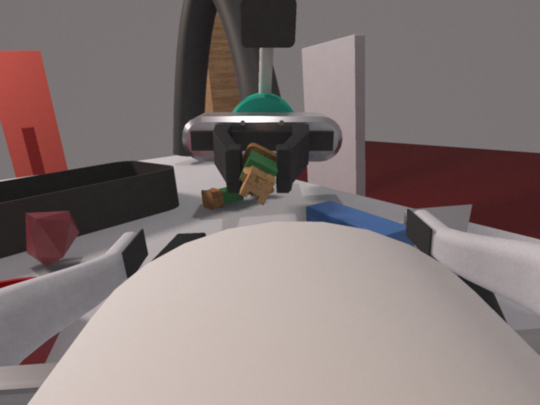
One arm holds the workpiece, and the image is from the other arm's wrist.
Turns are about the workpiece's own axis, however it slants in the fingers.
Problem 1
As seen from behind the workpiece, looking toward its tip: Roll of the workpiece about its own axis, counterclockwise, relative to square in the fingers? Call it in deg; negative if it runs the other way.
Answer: +26
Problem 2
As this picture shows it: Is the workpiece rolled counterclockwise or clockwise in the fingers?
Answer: clockwise
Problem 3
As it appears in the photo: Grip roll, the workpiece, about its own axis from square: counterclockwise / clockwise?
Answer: clockwise
